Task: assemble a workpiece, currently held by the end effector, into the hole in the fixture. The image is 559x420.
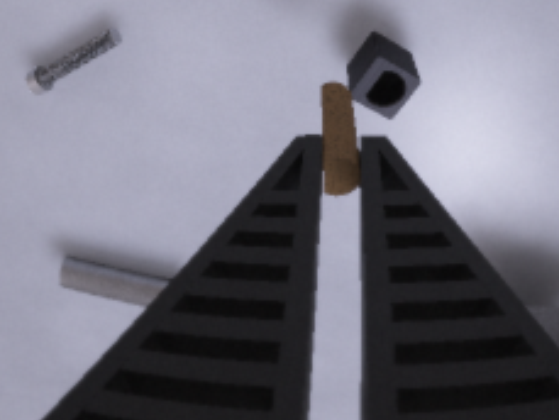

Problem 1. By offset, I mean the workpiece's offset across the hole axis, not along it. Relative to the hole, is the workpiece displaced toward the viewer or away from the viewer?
Toward the viewer

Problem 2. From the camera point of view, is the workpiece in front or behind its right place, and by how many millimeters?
In front, 3.9 mm

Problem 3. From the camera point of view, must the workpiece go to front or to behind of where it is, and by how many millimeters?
To behind, 3.9 mm

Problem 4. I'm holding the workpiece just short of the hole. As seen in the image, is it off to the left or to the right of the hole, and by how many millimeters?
To the left, 12.5 mm

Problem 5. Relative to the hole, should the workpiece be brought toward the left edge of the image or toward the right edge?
It should be brought toward the right edge.

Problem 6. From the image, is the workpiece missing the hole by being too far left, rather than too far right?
Yes

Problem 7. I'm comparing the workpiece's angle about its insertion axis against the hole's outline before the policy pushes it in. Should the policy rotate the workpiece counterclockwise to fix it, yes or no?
No.
